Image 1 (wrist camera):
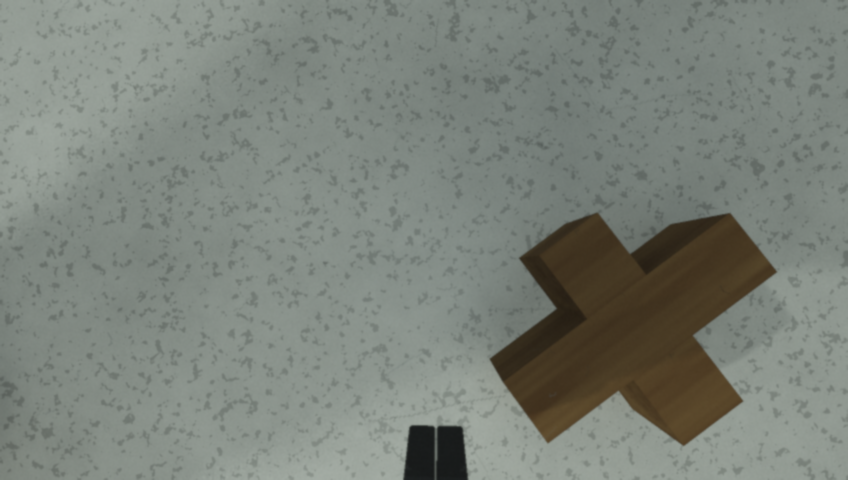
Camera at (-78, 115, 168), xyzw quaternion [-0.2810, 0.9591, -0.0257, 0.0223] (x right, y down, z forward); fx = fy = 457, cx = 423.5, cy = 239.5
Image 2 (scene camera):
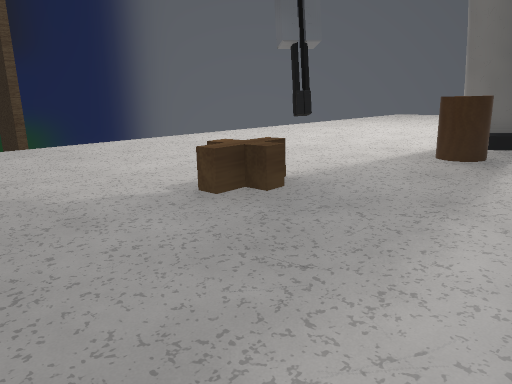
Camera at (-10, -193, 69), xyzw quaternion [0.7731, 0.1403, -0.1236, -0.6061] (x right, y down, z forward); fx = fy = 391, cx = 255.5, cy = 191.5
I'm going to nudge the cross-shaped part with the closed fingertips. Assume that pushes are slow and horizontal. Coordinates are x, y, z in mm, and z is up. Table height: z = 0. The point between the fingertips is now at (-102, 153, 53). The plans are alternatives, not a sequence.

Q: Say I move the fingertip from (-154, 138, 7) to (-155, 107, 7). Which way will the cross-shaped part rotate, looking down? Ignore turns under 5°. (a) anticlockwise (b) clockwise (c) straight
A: a

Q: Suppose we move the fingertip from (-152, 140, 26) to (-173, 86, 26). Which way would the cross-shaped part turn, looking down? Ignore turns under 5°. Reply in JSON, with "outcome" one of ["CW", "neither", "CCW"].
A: {"outcome": "CCW"}

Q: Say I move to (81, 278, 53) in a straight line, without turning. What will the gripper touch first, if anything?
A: The cylinder
